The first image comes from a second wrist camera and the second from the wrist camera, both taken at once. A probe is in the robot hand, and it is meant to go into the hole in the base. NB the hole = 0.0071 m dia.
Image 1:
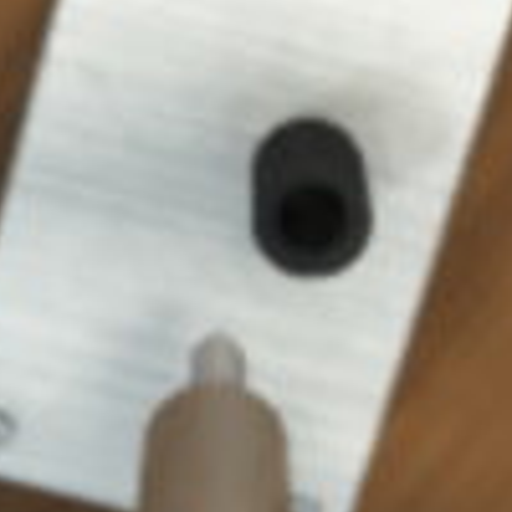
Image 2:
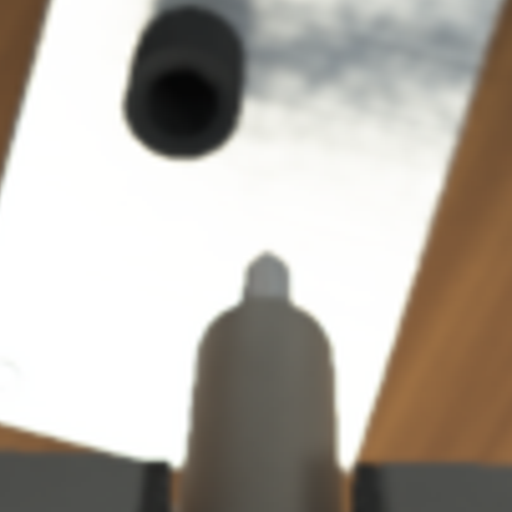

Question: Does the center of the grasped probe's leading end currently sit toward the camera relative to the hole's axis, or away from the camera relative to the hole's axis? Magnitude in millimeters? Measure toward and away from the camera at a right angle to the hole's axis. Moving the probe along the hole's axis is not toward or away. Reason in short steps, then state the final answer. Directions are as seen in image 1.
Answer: Image 1: leading end at (218, 333), hole at (312, 221)
Image 2: leading end at (267, 250), hole at (181, 105)
Let g be the gap along the axis, d the offset away from image 1's camera, and s the offset to the right in image 1
s ≈ -8.5 mm
In image 1 it looks 8.3 mm out along the axis: 0.3 g + 0.95 d + 0.06 s = 8.3
In image 2 it looks 10.7 mm out along the axis: 0.28 g - 0.94 d + 0.19 s = 10.7
Solving: g = 36.5 mm, d = -2.2 mm
Answer: 2.2 mm toward

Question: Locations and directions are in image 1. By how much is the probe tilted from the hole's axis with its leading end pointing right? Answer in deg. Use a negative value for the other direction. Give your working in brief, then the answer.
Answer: Leading end at (218, 333)
30 mm back along its center line: (214, 478)
If it were straight, that would be at (214, 478)
The difference has a component of 0.0 px right
At about 14.39 px/mm, that's 0.0 / 14.39 = 0.0 mm
Its tail end leans asin(0.0 / 30) = 0° that way
Answer: 0

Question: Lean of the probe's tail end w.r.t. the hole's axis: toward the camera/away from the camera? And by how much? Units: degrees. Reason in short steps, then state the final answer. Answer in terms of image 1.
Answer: If it were straight, the probe would be seen about 20° from end-on
It's seen about 20° from end-on
Its tail end leans 20 - 20 = 0°
Answer: 0°
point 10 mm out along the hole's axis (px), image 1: (315, 253)
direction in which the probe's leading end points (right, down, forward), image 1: [0.01, -0.28, 0.96]
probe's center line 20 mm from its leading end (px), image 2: (265, 339)
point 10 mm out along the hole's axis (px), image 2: (176, 135)
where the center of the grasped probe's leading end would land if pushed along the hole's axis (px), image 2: (271, 124)
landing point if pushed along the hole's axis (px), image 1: (222, 202)
